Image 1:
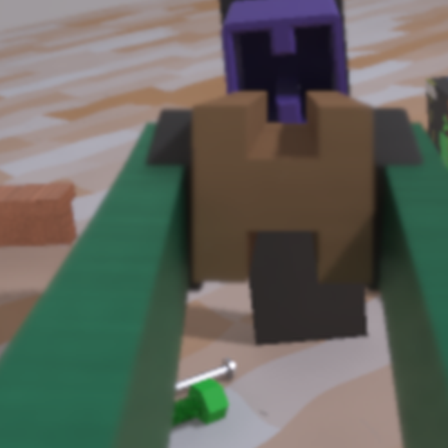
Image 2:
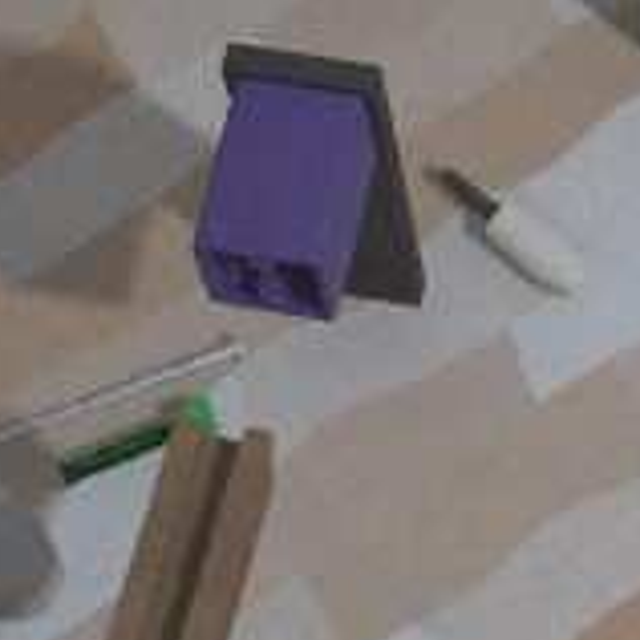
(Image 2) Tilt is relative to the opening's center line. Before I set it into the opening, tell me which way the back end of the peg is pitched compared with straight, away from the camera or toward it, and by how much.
Toward the camera by 11°

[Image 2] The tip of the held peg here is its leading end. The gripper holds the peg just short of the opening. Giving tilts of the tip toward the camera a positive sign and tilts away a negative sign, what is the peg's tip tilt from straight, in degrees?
-11°

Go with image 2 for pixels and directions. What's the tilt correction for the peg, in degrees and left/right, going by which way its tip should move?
2° left

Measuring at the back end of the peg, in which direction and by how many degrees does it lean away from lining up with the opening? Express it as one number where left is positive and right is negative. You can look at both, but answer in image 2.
+2°

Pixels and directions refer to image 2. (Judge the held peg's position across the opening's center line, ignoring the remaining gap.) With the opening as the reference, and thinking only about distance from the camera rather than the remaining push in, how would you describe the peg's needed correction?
Closer to the camera

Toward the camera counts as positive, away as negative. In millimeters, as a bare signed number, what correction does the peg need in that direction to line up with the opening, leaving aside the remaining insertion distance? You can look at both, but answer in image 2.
5.2

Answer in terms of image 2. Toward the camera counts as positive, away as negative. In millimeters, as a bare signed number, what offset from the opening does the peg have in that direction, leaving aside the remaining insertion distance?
-5.2

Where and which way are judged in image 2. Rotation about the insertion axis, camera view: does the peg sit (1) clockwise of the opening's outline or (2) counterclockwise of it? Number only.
1

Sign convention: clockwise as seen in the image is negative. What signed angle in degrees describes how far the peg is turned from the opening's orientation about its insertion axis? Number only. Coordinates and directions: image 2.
-5

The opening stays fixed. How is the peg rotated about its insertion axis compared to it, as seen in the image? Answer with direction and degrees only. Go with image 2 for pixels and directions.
clockwise 5 degrees

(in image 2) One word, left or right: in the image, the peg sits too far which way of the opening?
right

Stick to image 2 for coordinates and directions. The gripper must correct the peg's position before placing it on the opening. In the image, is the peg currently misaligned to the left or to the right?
To the right
